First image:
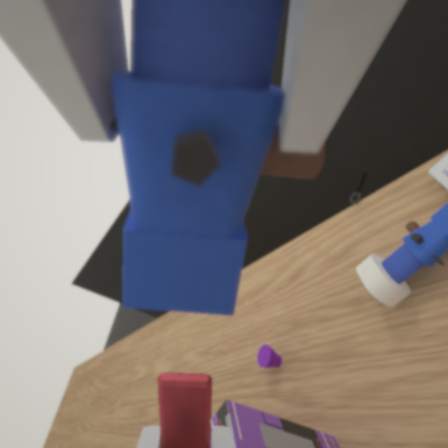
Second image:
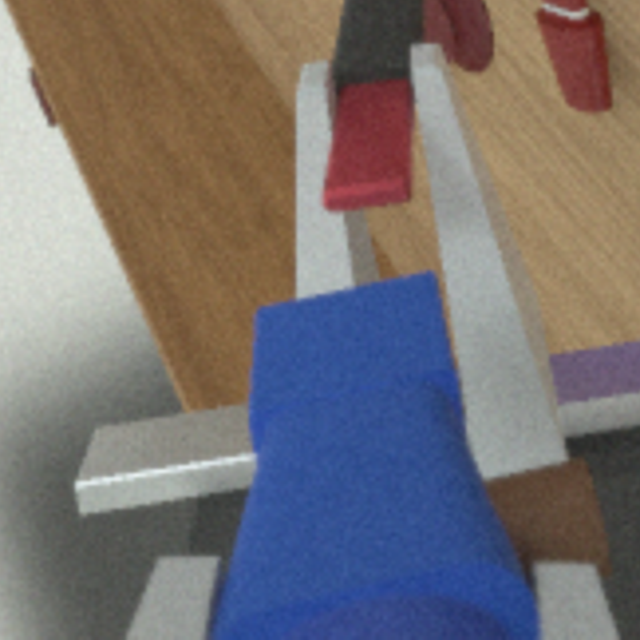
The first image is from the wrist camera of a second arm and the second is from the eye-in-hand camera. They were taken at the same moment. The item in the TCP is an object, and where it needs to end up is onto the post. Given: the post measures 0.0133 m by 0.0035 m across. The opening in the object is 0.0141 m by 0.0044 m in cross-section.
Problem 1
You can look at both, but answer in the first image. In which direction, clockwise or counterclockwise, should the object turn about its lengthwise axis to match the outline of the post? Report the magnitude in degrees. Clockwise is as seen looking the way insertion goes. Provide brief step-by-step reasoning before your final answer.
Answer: Across its leading end, its midline runs from x=127, y=286 to x=231, y=295
Matched to the post, that would run from x=128, y=286 to x=231, y=296
So it's rolled about 1° counterclockwise
So: 1° clockwise

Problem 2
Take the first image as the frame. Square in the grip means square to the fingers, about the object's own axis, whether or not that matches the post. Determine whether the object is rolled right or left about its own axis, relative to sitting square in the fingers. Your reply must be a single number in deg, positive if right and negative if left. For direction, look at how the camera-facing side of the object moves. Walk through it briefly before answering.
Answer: Across its leading end, its midline runs from x=127, y=286 to x=231, y=295
Square in the fingers, that would run from x=130, y=280 to x=231, y=301
So it's rolled about 10° right
So: +10

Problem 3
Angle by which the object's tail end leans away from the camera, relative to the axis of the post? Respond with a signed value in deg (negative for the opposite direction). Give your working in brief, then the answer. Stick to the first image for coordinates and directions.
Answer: If it were straight, the object would be seen about 50° from end-on
It's seen about 48° from end-on
Its tail end leans 50 - 48 = 2° closer to the camera, so its leading end points farther from the camera
So: -2

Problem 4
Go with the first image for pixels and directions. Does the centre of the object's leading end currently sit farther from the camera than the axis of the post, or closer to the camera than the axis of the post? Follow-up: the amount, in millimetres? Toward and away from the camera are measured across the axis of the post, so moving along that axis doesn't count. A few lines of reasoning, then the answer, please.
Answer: The first image: leading end at x=179, y=291, post at x=184, y=377
The second image: leading end at x=354, y=334, post at x=367, y=199
Let g be the gap along the axis, d the offset away from the first image's camera, and s the offset to the right in the first image
s ≈ -0.8 mm
In the first image it looks 14.9 mm out along the axis: 0.61 g + 0.79 d + 0.01 s = 14.9
In the second image it looks 14.2 mm out along the axis: 0.46 g - 0.85 d - 0.27 s = 14.2
Solving: g = 26.9 mm, d = -1.9 mm
So: 1.9 mm closer

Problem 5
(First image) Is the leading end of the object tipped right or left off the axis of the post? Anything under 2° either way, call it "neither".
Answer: left

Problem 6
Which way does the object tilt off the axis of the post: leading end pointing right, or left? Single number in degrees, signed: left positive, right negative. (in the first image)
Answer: +5
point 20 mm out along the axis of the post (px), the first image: x=183, y=310
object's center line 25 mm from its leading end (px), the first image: x=190, y=178
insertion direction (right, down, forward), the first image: [0.00, 0.94, 0.34]
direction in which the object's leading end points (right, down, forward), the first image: [-0.09, 0.92, 0.37]
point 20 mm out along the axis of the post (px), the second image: x=360, y=282
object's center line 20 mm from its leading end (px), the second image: x=362, y=466
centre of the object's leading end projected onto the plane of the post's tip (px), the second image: x=364, y=213
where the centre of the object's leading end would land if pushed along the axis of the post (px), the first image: x=181, y=385
